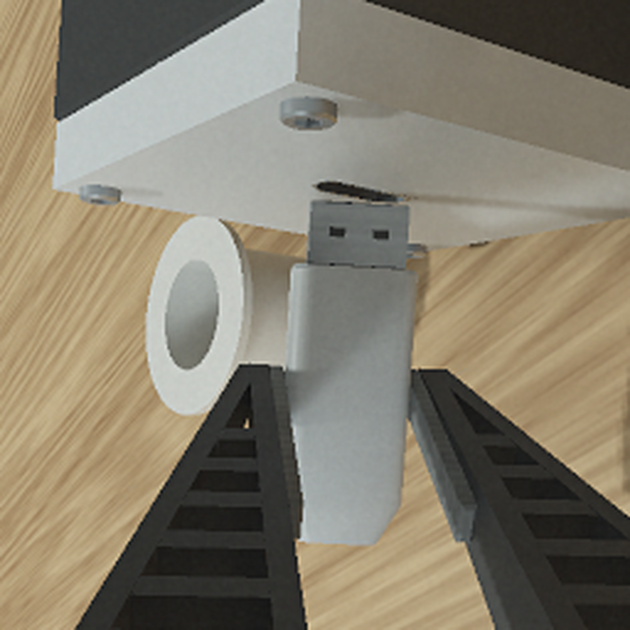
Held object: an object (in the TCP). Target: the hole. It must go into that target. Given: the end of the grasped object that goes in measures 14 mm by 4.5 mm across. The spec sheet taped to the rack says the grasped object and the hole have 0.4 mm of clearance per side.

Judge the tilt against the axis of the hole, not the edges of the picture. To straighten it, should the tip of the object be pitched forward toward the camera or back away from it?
The tip should be pitched back away from the camera.
